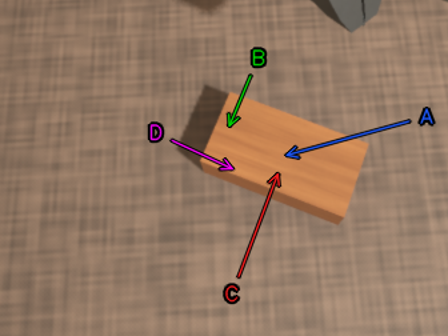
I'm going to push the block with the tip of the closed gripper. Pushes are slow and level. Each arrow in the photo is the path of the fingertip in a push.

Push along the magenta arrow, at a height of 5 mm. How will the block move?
It slides, and turns counterclockwise by about 10° (seen from above).

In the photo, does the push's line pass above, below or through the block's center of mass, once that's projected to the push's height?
Below it

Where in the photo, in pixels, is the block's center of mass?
(284, 158)

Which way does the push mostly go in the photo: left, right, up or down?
right

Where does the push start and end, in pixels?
From (171, 140) to (232, 168)
